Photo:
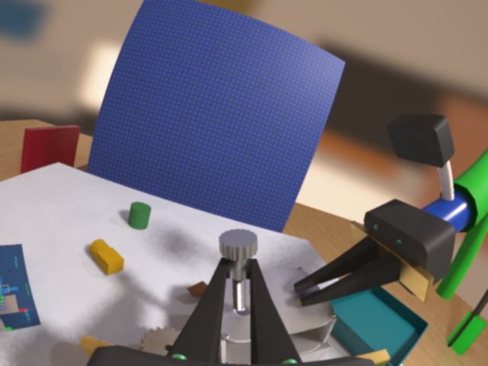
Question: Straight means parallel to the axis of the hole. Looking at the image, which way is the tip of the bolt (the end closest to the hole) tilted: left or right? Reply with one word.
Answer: right

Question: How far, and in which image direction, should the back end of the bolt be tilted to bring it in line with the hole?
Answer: 3° to the right

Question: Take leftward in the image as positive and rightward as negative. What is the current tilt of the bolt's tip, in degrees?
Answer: -3°

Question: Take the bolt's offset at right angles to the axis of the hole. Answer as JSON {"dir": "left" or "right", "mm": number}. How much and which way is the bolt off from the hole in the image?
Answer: {"dir": "left", "mm": 3}

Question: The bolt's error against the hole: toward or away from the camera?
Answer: Toward
